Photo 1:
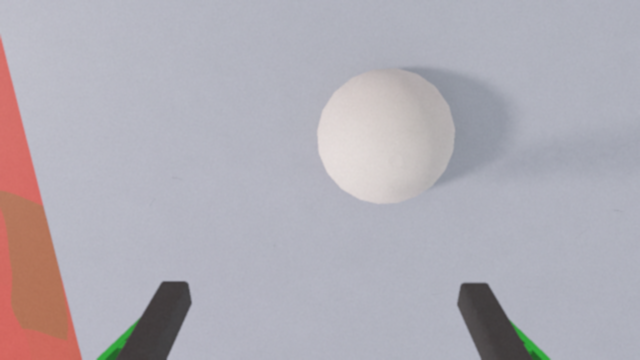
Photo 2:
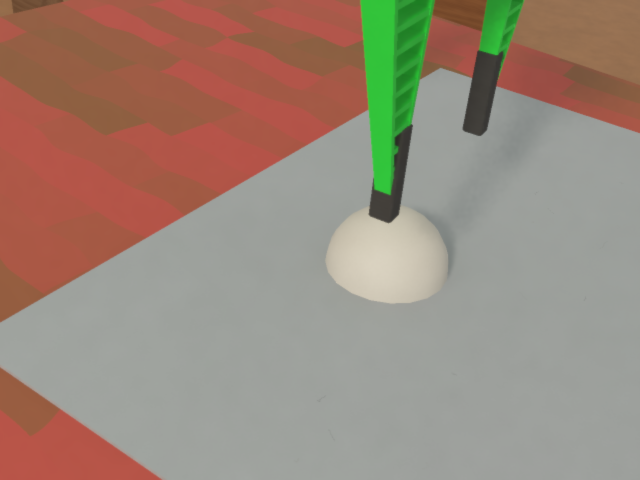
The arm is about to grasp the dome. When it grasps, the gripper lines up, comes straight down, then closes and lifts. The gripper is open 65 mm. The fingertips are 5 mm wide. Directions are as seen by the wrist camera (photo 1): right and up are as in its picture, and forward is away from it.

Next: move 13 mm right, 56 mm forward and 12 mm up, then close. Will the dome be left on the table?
Yes
